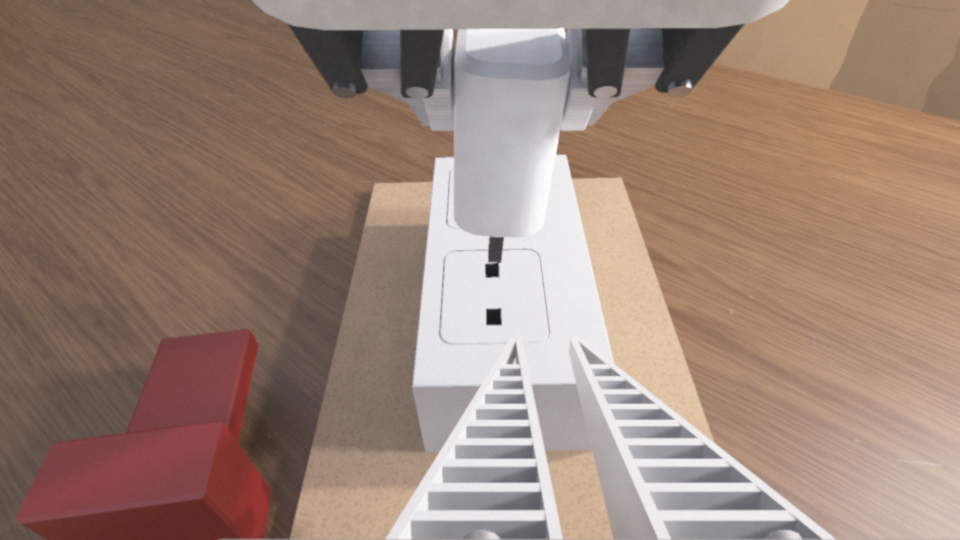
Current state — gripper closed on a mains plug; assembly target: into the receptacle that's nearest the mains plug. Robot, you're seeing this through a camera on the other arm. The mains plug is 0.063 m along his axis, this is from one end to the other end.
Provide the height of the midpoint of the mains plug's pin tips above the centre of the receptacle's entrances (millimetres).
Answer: 26.9

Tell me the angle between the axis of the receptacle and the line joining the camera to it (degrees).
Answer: 43

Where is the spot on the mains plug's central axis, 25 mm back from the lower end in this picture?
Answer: [500, 164]

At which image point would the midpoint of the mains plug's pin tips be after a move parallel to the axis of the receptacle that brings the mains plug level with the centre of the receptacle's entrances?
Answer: [494, 290]

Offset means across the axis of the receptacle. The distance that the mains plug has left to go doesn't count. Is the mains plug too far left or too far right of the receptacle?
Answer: right

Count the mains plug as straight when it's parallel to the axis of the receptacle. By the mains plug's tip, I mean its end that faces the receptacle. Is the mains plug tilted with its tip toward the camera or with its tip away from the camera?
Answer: It's tilted 3° with its tip away from the camera.

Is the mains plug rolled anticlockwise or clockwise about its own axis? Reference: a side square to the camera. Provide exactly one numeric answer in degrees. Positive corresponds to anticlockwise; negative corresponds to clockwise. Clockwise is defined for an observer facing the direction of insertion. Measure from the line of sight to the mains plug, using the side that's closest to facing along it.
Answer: 3

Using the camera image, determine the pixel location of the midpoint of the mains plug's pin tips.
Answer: [494, 231]

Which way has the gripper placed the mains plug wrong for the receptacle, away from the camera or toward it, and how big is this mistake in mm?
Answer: Away from the camera, 1.1 mm.

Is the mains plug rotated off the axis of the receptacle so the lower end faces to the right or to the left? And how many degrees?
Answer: 4° left

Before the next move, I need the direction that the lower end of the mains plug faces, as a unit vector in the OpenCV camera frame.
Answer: [-0.04, 0.68, 0.73]

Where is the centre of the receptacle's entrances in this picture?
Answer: [493, 292]
